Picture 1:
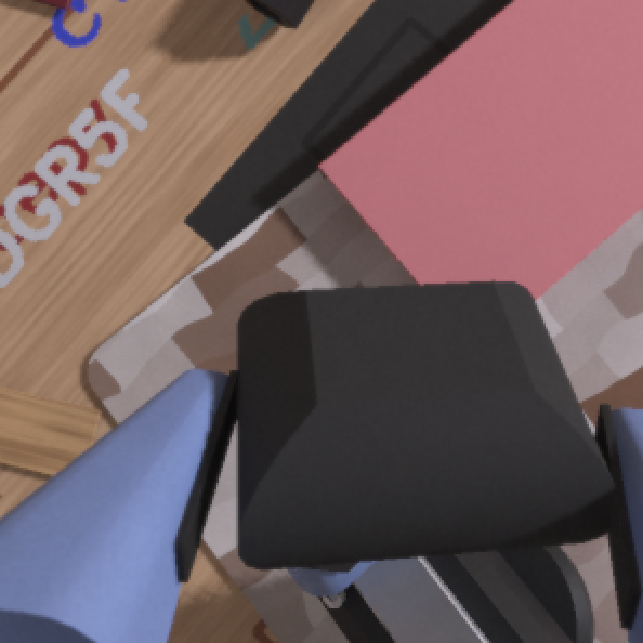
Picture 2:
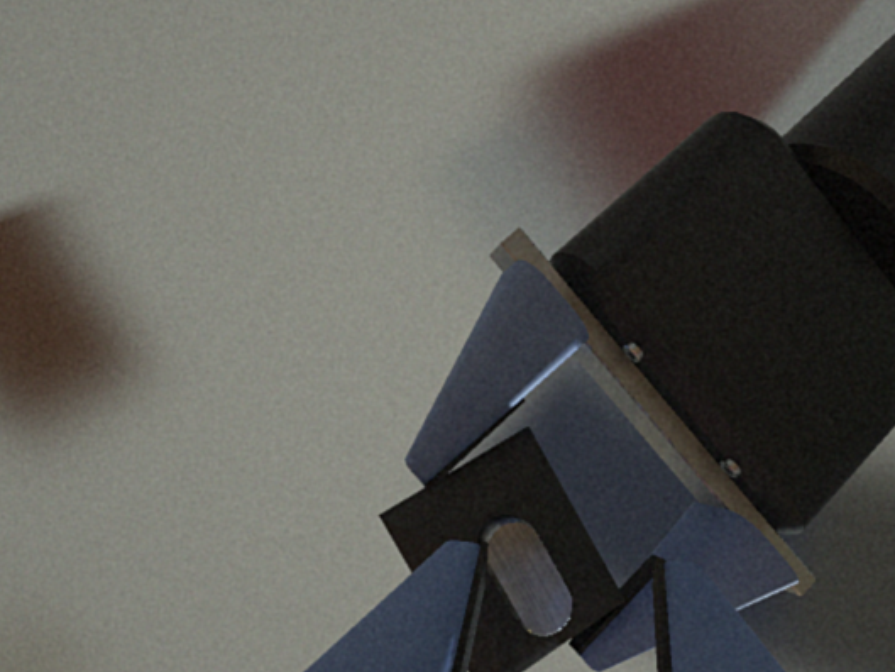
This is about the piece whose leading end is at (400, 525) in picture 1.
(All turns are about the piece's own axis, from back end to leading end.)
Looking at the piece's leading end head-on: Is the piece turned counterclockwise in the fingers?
No
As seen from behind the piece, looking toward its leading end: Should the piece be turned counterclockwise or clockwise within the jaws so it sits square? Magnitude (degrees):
12 deg clockwise
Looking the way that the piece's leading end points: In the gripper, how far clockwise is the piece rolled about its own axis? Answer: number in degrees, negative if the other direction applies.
-12
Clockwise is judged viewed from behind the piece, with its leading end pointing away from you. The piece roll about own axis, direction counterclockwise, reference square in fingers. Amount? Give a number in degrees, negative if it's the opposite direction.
12
